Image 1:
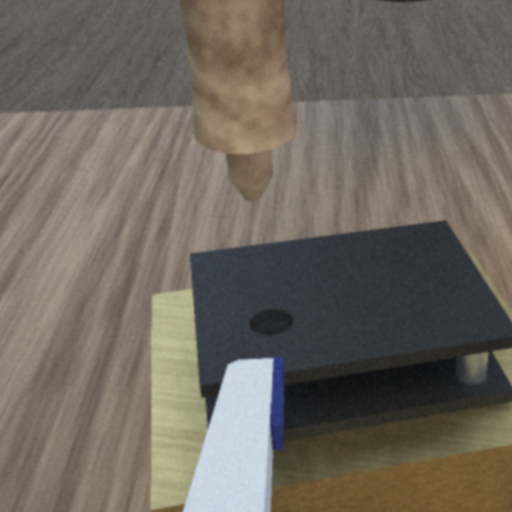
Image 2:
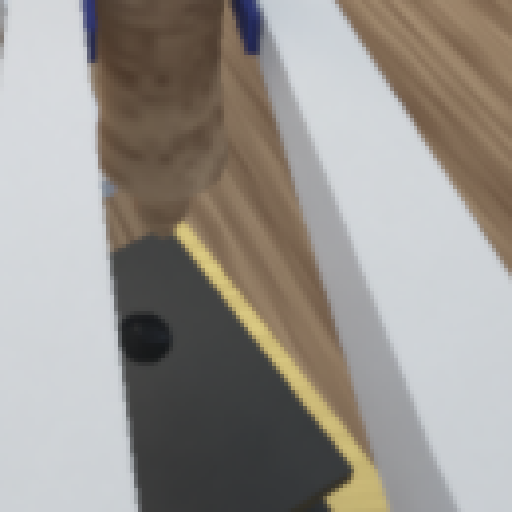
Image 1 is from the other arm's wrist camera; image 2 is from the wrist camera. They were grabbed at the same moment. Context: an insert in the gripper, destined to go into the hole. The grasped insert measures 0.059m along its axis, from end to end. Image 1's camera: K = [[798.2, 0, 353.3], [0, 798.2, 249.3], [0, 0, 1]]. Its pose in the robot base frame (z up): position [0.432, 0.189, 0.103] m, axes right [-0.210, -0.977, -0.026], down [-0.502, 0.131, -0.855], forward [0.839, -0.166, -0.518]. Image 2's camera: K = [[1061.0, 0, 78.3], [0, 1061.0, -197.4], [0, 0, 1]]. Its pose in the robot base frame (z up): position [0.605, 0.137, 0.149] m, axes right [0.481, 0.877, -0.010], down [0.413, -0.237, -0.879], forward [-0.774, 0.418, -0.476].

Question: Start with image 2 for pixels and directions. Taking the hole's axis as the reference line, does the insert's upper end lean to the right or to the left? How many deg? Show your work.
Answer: Tip at (162, 228)
20 mm back along its center line: (160, 84)
If it were straight, that would be at (168, 94)
The difference has a component of 8.1 px to the left
At about 9.68 px/mm, that's 8.1 / 9.68 = 0.8 mm
Its upper end leans asin(0.8 / 20) = 2° that way, so its tip points to the right
Final answer: Left, 2 degrees

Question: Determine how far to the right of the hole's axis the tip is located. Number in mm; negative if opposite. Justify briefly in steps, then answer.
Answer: Tip at (162, 228), hole at (144, 337)
Gap along the axis ≈ 21.3 mm
Pushed straight in, it lands at (157, 348)
Its miss has a component of 14.2 px to the right
Scale that way ≈ 8.22 px/mm
Offset = 14.2 / 8.22 = 1.7 mm
Final answer: +1.7

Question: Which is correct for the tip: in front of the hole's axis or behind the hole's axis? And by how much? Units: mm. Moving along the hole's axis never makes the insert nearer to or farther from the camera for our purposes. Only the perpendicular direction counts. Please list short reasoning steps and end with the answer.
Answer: Image 2: tip at (162, 228), hole at (144, 337)
Image 1: tip at (253, 196), hole at (271, 321)
Let g be the gap along the axis, d the offset away from image 2's camera, and s the offset to the right in image 2
s ≈ 1.7 mm
In image 2 it looks 11.1 mm out along the axis: 0.57 g + 0.82 d - 0.01 s = 11.1
In image 1 it looks 18.4 mm out along the axis: 0.81 g - 0.51 d + 0.3 s = 18.4
Solving: g = 21.3 mm, d = -1.2 mm
Final answer: In front, 1.2 mm

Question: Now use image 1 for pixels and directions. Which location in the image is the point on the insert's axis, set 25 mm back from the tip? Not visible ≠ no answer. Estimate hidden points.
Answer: (235, 30)

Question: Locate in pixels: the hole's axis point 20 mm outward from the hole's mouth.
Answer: (260, 210)

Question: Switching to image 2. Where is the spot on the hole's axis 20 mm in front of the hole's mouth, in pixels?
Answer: (147, 225)

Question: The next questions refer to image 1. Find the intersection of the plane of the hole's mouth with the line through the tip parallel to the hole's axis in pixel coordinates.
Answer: (265, 315)
